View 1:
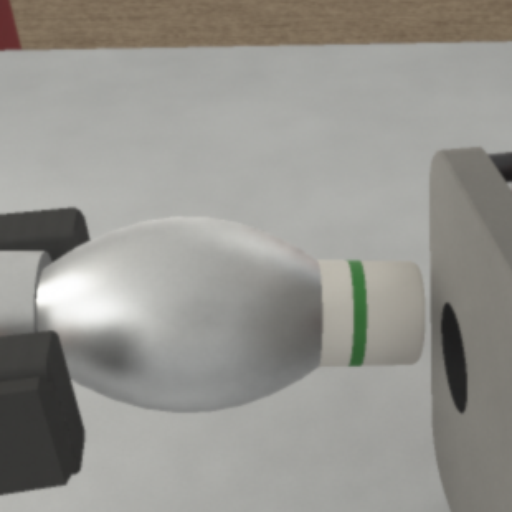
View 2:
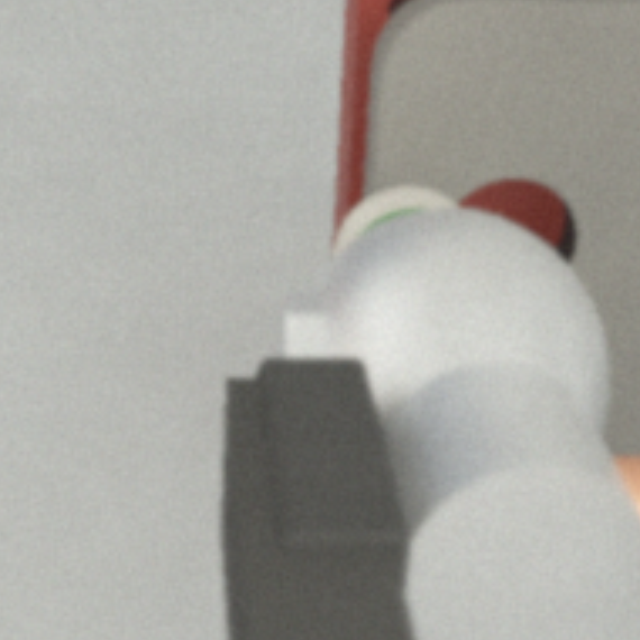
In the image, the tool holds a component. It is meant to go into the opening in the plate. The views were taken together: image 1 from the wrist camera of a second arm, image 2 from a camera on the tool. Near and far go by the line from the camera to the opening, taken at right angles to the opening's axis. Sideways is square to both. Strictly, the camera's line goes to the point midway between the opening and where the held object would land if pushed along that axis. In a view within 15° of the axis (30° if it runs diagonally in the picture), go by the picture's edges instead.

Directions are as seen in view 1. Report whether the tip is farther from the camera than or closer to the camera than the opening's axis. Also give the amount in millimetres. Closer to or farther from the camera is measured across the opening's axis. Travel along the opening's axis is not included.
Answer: 11.6 mm farther
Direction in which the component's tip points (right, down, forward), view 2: [0.03, -0.20, 0.98]
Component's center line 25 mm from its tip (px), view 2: [432, 325]
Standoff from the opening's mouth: 3.5 mm
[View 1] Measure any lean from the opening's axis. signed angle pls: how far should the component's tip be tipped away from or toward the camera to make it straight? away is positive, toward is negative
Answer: -2°
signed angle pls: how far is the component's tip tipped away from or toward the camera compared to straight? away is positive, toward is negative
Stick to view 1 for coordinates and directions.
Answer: +2°
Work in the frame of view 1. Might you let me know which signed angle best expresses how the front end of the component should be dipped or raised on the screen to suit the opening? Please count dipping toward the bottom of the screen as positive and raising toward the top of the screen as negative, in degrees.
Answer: -7°
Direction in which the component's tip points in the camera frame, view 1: [0.97, -0.01, 0.26]
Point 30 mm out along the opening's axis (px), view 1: [270, 383]
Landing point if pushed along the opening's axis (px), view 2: [400, 242]
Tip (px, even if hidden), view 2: [404, 254]
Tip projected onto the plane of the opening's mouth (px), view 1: [434, 310]
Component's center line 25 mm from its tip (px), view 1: [271, 314]
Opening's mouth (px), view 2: [508, 244]
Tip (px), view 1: [415, 313]
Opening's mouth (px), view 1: [453, 357]
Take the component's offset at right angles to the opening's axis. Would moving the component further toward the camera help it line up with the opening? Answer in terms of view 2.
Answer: No
